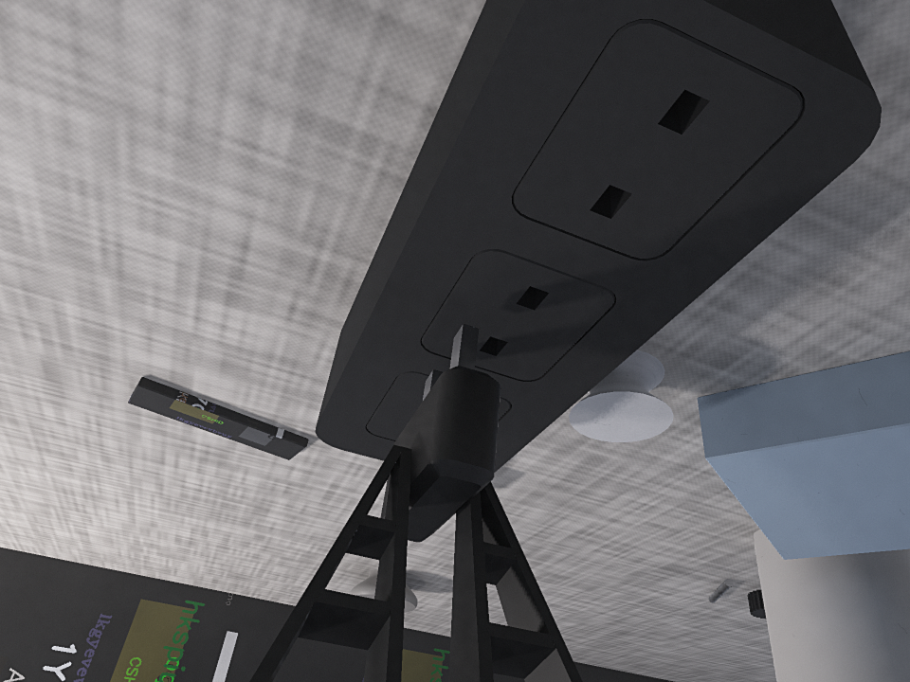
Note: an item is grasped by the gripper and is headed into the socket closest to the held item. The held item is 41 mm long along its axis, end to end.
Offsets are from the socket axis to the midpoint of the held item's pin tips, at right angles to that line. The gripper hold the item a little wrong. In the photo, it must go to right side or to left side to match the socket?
Right side

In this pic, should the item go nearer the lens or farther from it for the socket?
Nearer
